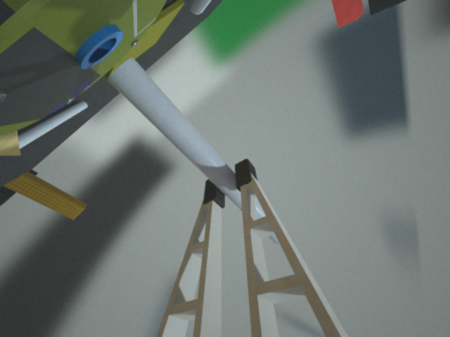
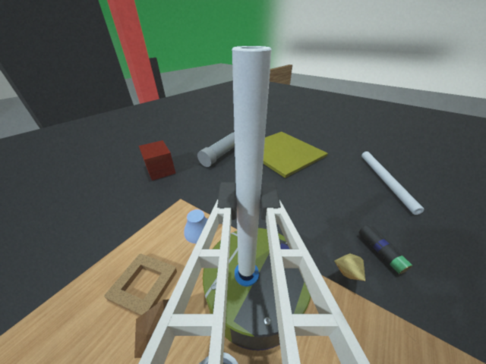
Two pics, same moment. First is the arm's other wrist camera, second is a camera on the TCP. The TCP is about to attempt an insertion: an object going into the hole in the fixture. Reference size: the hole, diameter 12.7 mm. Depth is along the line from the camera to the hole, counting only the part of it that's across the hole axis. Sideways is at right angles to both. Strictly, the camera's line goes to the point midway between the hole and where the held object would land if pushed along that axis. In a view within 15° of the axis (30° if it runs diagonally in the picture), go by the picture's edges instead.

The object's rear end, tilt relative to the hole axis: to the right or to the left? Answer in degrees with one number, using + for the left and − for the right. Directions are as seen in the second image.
0
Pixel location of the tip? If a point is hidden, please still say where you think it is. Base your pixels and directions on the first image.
(120, 69)
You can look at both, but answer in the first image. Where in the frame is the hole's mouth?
(102, 50)
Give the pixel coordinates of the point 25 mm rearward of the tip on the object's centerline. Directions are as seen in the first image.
(170, 121)
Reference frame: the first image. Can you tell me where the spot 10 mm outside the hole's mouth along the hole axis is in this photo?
(127, 76)
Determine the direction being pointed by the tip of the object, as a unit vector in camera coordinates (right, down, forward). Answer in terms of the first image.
[-0.58, -0.64, -0.51]
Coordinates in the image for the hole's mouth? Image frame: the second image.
(246, 272)
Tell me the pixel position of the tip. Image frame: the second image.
(246, 267)
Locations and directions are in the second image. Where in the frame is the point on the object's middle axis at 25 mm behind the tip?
(247, 249)
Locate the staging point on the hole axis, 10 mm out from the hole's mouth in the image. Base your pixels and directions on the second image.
(246, 265)
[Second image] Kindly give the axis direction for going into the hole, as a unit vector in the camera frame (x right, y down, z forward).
[0.00, 0.78, 0.62]
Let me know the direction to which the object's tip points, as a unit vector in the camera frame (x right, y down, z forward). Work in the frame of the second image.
[0.00, 0.78, 0.62]
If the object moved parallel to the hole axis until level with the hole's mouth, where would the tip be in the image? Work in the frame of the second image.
(246, 272)
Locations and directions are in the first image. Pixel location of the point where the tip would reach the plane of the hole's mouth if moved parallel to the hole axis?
(103, 50)
